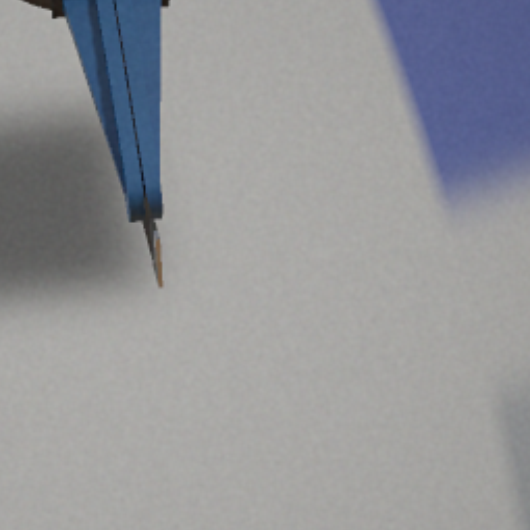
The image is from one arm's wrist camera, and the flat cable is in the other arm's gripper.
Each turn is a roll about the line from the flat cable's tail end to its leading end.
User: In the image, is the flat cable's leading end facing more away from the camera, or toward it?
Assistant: toward
